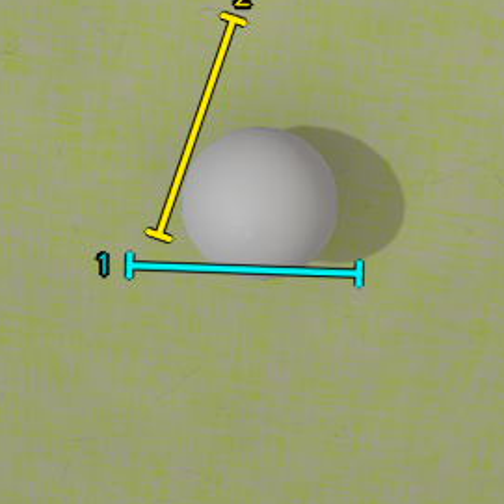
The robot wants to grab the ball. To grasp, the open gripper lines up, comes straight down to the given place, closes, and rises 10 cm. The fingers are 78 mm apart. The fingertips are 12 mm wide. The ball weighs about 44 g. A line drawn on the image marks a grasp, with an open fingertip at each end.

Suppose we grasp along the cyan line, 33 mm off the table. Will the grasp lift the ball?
No
